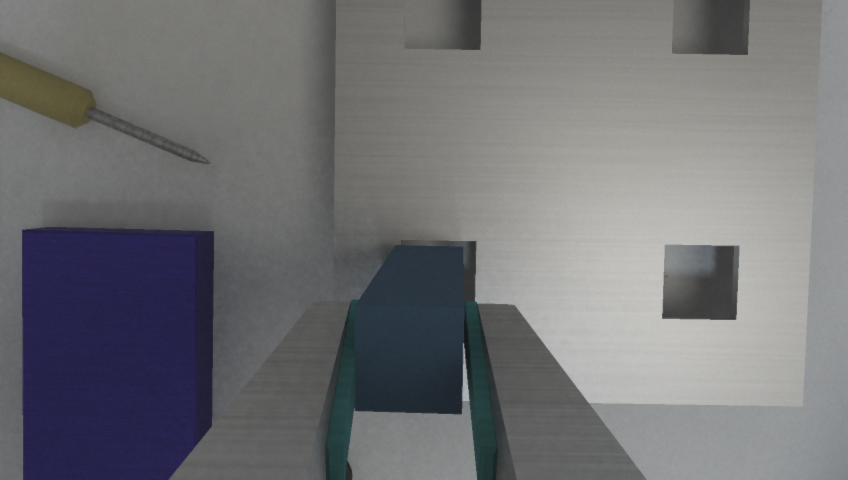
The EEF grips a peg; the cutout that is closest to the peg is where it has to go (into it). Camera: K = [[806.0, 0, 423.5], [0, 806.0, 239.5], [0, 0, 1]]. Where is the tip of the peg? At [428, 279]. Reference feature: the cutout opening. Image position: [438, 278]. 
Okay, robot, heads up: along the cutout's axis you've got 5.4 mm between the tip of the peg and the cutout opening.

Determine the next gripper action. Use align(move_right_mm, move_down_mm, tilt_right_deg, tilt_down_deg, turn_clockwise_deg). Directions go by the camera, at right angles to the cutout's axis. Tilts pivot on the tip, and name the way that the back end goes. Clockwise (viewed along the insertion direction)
align(2.2, 0.3, 3, -3, 0)
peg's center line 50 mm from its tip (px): [416, 330]
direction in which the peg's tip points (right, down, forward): [0.05, -0.12, 0.99]
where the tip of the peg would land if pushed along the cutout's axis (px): [428, 276]
